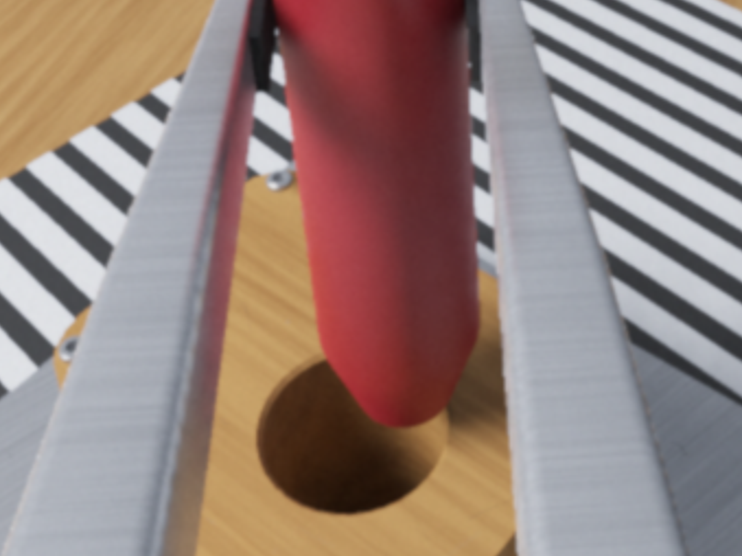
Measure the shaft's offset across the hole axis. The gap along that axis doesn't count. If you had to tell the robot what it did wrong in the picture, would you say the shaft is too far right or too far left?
I'd say it's too far right.
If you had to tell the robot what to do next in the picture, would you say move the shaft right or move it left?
I'd say move it left.
